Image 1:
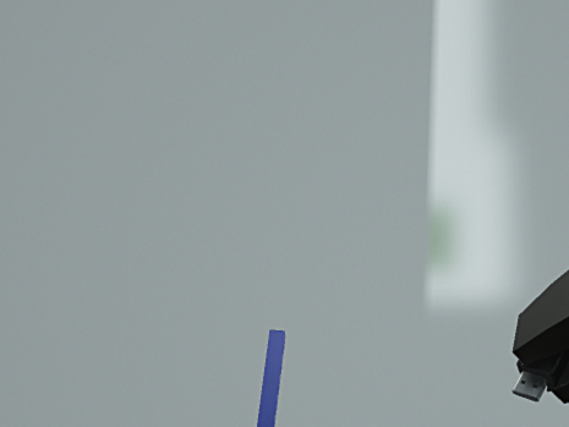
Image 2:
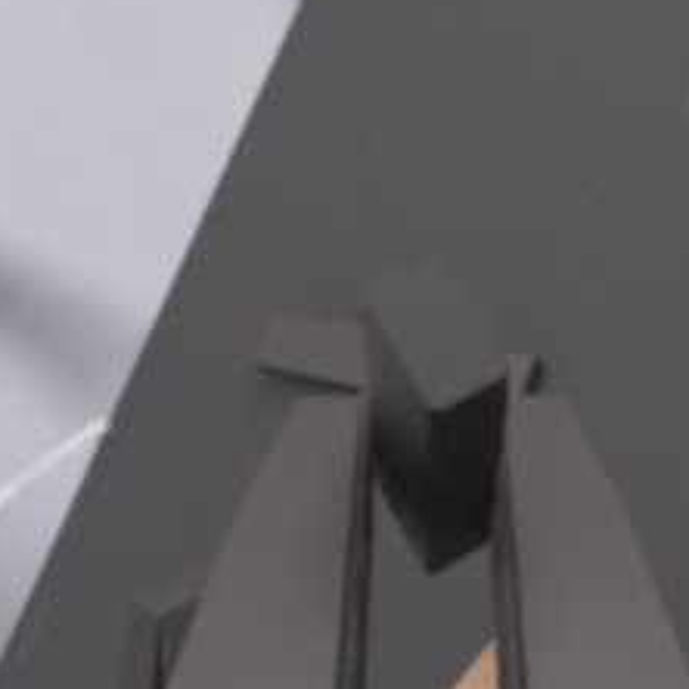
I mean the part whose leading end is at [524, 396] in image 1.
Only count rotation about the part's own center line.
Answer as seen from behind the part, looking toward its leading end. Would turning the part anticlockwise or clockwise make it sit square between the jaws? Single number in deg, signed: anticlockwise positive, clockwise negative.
-30
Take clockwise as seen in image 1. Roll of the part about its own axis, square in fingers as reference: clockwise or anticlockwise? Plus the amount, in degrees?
clockwise, 30 deg
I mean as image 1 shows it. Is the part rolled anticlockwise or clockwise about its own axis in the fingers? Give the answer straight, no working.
clockwise
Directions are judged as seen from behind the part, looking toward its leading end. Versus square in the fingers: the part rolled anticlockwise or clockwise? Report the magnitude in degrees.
anticlockwise, 30 deg
